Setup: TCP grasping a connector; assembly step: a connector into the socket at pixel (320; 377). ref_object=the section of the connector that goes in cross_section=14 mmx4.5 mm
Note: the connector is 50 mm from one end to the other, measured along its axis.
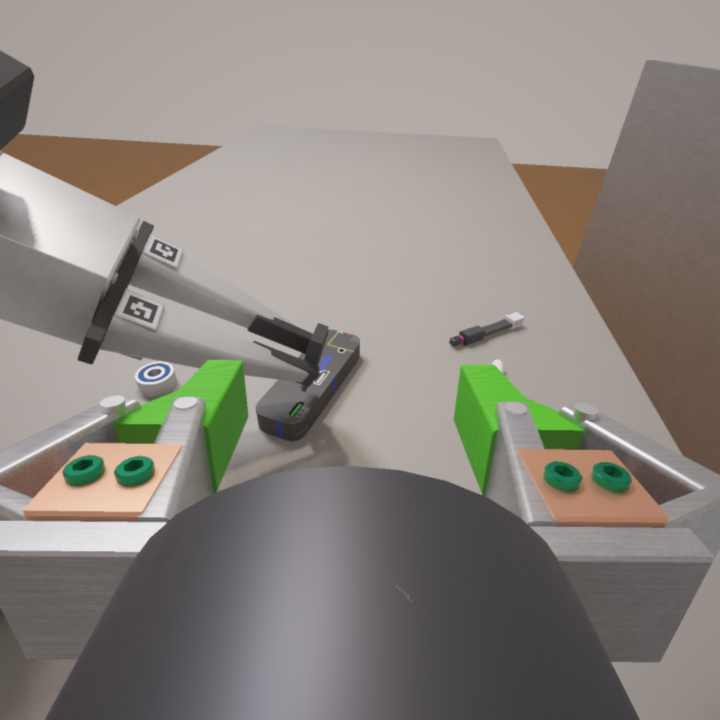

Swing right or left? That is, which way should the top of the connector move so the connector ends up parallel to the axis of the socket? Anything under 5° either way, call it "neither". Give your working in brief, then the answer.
Tip at [305, 382]
30 mm back along its center line: [313, 354]
If it were straight, that would be at [303, 343]
The difference has a component of 10.1 px right
At about 1.74 px/mm, that's 10.1 / 1.74 = 5.8 mm
Its top leans asin(5.8 / 30) = 11° that way, so its tip points left
Answer: left

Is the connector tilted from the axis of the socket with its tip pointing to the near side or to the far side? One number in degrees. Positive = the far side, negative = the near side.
+17

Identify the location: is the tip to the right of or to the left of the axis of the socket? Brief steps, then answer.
Tip at [305, 382], socket at [320, 377]
Gap along the axis ≈ 10.6 mm
Pushed straight in, it lands at [306, 395]
Its miss has a component of 14.9 px left
Scale that way ≈ 1.52 px/mm
Offset = 14.9 / 1.52 = 9.8 mm
Answer: left

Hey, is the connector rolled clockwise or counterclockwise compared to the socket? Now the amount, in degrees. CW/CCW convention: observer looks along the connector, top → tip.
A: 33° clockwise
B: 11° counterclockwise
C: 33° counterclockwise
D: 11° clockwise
B

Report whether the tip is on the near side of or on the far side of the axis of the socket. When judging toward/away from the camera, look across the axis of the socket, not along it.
near side

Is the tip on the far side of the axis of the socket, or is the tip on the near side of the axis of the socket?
near side

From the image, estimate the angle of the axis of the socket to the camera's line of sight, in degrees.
50

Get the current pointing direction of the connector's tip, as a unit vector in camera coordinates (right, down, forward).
[-0.25, 0.57, 0.78]

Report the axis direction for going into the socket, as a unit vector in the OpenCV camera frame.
[-0.03, 0.79, 0.61]
